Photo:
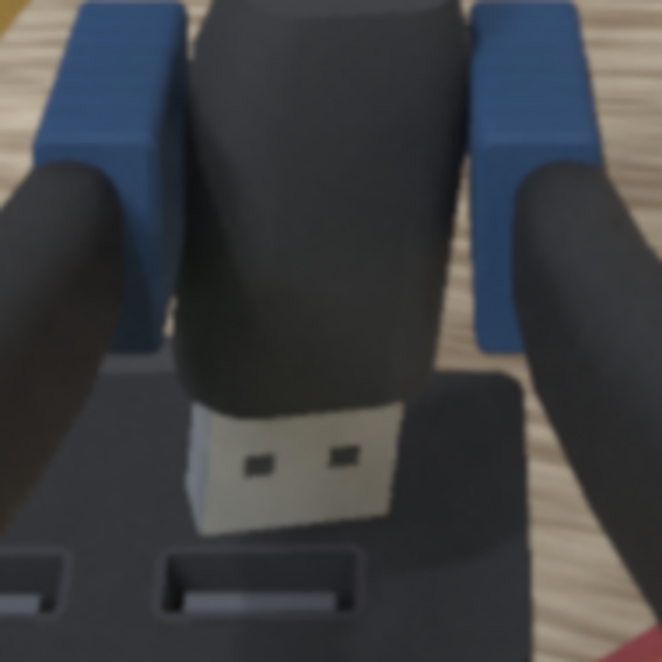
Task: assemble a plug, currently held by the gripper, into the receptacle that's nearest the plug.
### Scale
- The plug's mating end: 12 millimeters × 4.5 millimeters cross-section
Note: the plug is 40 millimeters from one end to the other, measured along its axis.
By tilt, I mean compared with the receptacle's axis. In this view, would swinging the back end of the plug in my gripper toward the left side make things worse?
No
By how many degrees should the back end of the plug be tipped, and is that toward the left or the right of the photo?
7°, toward the left.
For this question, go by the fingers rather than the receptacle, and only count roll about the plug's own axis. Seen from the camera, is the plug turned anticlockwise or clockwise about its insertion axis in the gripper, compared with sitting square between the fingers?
Anticlockwise
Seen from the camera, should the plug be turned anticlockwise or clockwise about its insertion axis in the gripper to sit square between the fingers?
Clockwise
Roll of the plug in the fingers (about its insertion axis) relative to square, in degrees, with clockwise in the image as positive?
-14°
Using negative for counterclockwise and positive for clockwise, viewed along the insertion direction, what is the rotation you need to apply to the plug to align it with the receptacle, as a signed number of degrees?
+15°
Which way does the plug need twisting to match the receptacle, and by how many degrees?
Clockwise, 15°
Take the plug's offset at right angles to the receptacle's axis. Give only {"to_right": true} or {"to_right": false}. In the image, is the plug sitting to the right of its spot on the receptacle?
{"to_right": true}
